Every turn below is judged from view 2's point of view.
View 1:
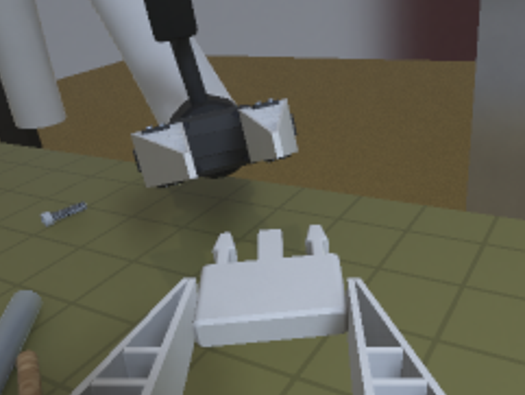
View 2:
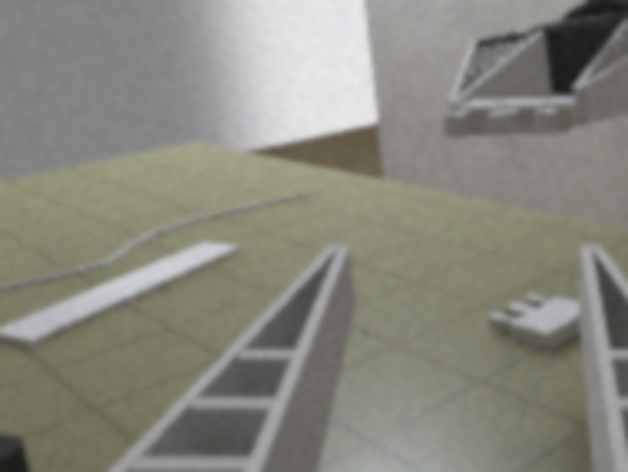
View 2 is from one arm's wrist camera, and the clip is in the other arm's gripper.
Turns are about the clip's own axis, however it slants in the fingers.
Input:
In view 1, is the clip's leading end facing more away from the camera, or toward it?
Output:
Away
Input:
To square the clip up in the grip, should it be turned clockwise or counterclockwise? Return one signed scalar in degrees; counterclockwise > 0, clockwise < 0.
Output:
4
